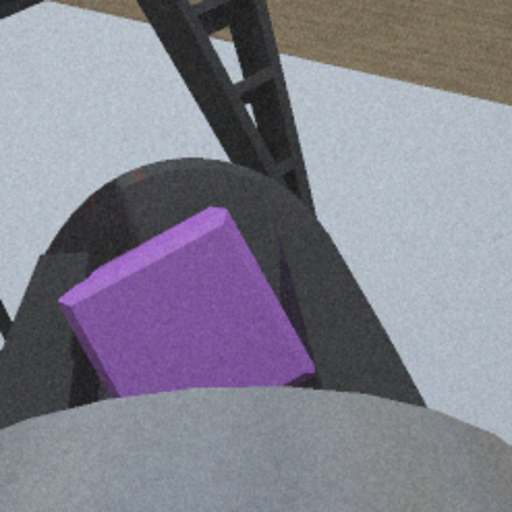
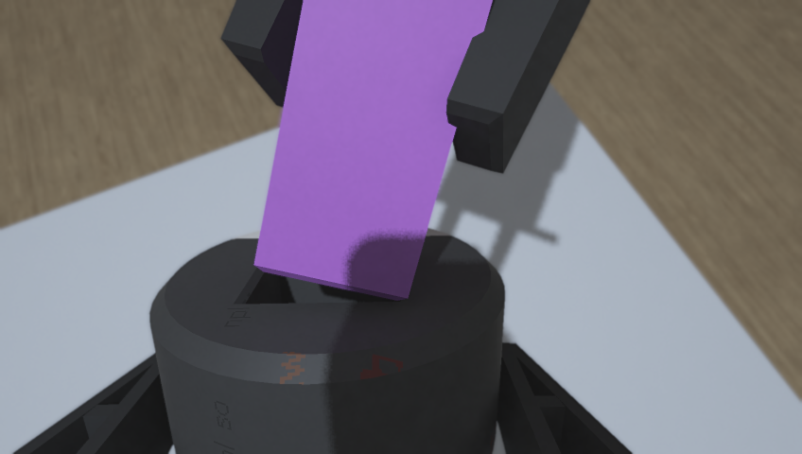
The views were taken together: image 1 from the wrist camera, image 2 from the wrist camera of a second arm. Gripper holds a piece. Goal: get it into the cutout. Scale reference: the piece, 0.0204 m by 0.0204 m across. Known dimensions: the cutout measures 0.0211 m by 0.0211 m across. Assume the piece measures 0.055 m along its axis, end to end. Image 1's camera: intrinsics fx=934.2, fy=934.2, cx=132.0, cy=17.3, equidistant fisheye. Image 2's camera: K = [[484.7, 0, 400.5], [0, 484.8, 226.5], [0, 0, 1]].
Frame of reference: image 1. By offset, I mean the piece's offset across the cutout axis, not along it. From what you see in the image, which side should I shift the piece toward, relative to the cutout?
The right
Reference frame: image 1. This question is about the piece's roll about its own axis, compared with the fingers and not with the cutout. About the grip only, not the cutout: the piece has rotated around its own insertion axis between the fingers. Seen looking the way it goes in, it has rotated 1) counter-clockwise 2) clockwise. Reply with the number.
1
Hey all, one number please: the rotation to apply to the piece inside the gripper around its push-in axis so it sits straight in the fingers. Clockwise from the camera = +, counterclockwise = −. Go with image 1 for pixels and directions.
24°
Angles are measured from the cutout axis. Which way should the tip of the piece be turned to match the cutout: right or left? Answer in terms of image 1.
Left
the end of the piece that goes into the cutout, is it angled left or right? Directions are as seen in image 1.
right
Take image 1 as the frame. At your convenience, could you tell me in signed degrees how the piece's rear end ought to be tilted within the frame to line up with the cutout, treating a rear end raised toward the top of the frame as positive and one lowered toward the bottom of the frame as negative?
+9°
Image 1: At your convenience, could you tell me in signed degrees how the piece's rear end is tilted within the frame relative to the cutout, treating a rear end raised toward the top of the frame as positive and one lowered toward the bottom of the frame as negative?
-9°
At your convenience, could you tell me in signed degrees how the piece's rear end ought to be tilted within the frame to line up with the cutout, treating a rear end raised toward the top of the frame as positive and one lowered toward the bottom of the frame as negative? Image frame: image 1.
+9°
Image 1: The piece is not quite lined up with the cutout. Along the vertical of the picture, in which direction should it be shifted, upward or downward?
Downward
